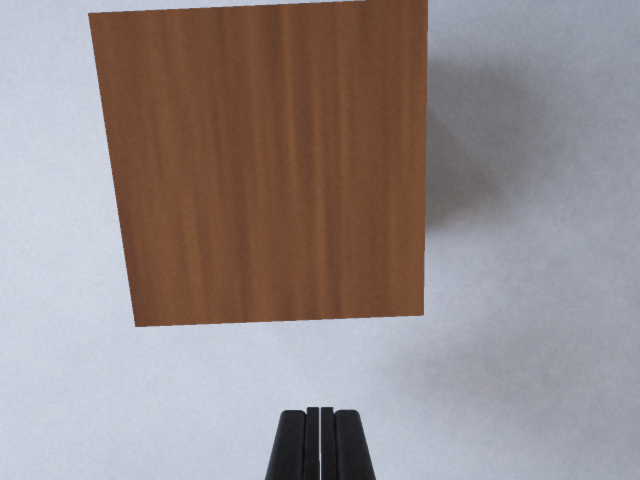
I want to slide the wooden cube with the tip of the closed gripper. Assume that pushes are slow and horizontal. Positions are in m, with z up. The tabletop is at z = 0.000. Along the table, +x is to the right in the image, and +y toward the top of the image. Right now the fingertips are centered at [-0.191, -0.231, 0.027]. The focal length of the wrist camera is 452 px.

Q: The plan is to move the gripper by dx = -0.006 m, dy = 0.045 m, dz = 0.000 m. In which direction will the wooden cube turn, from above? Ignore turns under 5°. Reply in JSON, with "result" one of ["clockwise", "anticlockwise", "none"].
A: {"result": "none"}
